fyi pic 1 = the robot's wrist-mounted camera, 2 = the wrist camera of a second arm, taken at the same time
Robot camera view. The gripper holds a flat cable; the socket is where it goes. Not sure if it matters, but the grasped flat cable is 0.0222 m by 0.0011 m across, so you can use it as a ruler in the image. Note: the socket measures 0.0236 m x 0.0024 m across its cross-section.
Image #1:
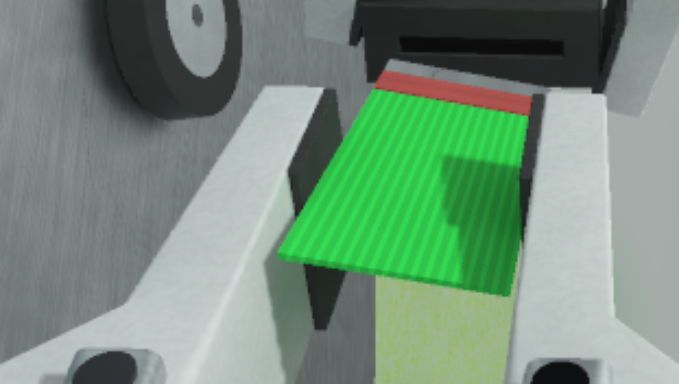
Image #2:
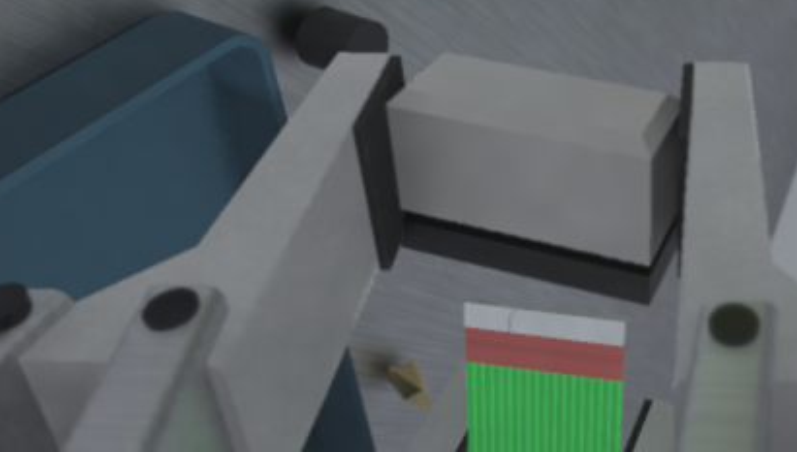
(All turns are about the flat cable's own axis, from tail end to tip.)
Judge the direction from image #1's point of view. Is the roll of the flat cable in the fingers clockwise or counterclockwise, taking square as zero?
clockwise
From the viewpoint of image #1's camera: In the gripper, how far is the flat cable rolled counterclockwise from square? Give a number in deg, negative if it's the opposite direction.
-10
